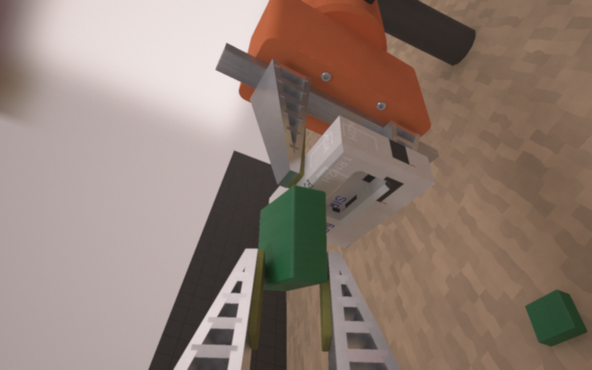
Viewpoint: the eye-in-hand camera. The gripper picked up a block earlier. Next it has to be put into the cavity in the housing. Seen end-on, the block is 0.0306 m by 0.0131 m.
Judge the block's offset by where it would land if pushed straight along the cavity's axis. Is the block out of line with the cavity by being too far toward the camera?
Yes
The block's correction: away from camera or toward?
Away from the camera.
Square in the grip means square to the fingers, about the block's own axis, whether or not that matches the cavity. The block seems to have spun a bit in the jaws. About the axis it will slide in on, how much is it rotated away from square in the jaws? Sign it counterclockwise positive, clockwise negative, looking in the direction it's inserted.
-26°
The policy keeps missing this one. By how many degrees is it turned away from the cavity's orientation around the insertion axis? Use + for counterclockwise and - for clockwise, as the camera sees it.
2°
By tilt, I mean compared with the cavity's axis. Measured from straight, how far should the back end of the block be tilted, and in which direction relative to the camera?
16°, toward the camera
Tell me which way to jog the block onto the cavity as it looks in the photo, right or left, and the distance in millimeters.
Right, 22 millimeters
